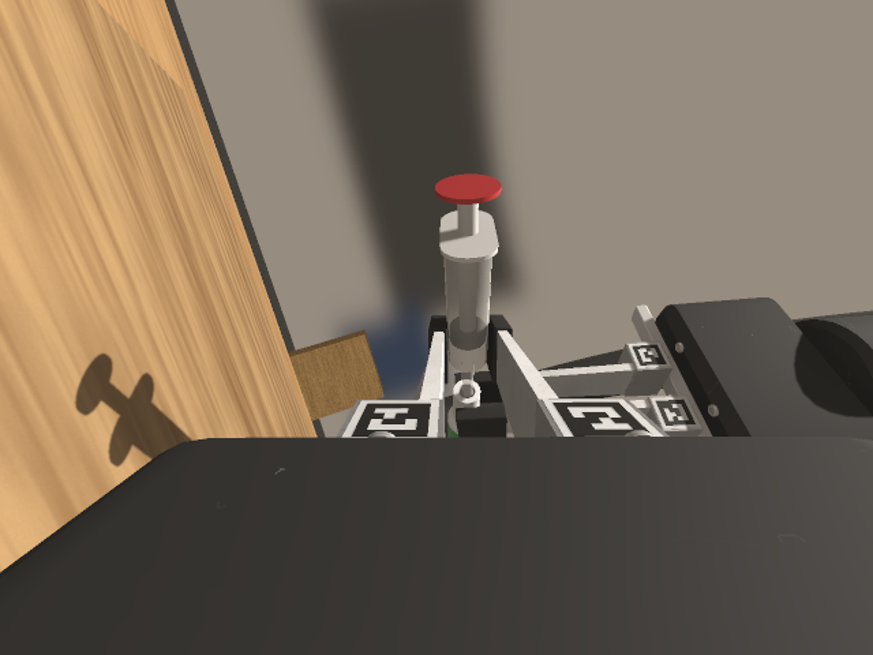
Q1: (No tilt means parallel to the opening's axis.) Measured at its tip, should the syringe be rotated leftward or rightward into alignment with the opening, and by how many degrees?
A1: Leftward, 2°

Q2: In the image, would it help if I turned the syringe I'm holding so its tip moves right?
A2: No

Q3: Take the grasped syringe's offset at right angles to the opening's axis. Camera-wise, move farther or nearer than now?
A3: Farther

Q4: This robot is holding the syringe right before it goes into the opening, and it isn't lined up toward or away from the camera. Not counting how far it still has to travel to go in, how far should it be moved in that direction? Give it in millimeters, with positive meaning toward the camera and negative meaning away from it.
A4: -1.9 mm

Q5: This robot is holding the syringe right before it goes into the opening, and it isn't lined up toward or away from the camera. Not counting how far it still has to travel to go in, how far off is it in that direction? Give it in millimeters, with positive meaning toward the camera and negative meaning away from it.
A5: +1.9 mm

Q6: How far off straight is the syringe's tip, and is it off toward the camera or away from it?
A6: 7°, toward the camera
